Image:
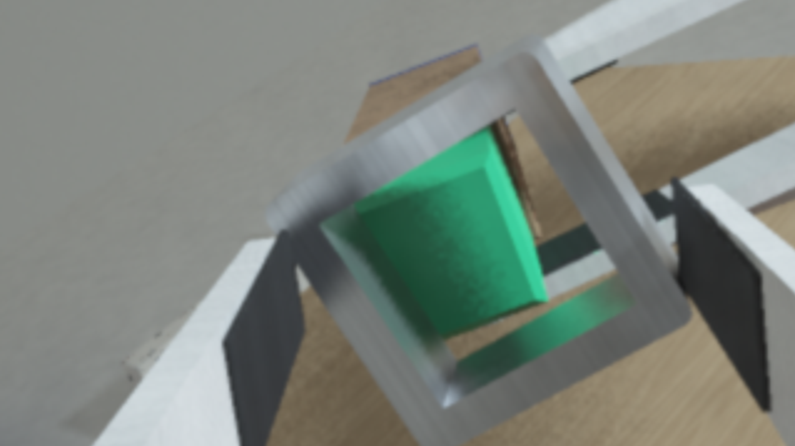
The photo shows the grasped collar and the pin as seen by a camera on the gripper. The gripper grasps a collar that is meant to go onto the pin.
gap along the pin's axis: 6 mm
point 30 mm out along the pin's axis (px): [440, 334]
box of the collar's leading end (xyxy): [289, 28, 690, 409]
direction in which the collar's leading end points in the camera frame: [0.08, -0.24, 0.97]
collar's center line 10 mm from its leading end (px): [481, 252]
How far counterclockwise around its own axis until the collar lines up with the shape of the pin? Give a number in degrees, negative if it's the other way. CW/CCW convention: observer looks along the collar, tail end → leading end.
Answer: -11
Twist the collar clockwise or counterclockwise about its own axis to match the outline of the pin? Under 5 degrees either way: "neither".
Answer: clockwise
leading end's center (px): [489, 227]
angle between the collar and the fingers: 9 degrees
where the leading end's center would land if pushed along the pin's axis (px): [487, 215]
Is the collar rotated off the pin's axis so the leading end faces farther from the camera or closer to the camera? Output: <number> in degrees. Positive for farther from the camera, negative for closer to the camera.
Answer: -3
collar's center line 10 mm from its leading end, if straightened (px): [492, 248]
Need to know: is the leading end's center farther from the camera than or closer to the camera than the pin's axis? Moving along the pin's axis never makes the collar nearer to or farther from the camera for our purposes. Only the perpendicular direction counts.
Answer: closer
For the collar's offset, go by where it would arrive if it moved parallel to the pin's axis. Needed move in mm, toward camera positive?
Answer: -6 mm
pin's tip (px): [441, 259]
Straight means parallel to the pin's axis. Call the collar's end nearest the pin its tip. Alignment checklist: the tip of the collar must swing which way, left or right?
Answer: left
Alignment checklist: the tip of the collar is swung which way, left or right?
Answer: right
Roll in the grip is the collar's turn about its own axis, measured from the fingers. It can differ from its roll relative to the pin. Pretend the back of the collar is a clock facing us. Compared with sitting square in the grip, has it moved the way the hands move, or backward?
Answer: It has moved backward, 26°.
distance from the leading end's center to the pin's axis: 9 mm
